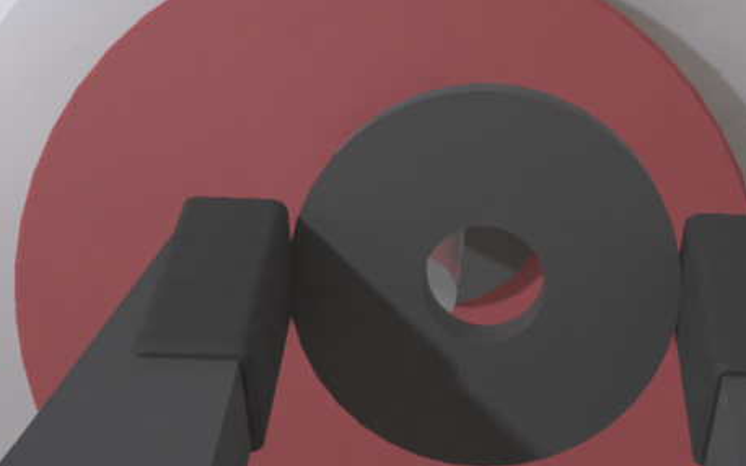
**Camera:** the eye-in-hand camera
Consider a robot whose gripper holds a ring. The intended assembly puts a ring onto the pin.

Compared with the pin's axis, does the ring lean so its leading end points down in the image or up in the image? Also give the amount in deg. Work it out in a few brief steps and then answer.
Leading end at (485, 269)
10 mm back along its center line: (480, 309)
If it were straight, that would be at (483, 305)
The difference has a component of 3.8 px down in the image
At about 12.74 px/mm, that's 3.8 / 12.74 = 0.3 mm
Its tail end leans asin(0.3 / 10) = 2° that way, so its leading end points up in the image
Final answer: up, 2 deg
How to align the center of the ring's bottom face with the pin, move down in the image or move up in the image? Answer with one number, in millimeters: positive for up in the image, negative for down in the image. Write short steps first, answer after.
Leading end at (485, 269), pin at (419, 293)
Gap along the axis ≈ 35.3 mm
Pushed straight on, it lands at (490, 182)
Its miss has a component of 111.0 px up in the image
Scale that way ≈ 8.57 px/mm
Offset = 111.0 / 8.57 = 13.0 mm
Final answer: -13.0
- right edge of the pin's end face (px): (456, 293)
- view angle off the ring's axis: 18 deg
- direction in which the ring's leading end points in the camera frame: [0.03, -0.22, 0.98]
